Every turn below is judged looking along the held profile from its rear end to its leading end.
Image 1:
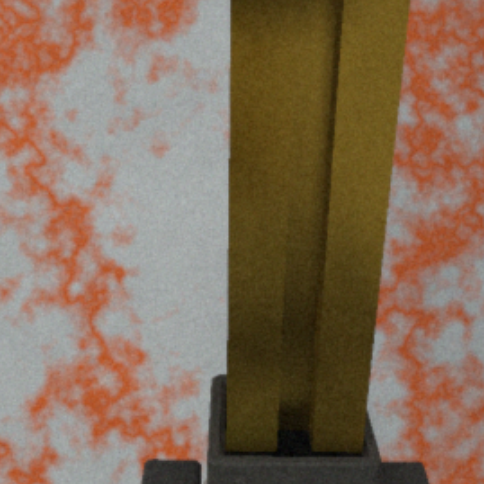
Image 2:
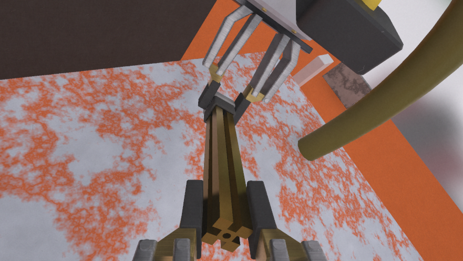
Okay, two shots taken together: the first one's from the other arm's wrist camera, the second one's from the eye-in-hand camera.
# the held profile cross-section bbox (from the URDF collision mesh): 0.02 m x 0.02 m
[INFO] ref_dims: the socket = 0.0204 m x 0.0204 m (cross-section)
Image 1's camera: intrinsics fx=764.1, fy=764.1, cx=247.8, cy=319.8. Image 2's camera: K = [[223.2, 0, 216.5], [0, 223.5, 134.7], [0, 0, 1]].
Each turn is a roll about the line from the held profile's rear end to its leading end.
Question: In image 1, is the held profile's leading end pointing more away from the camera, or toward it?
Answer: away
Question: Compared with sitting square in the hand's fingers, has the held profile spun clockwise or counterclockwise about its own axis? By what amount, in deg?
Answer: clockwise, 29°
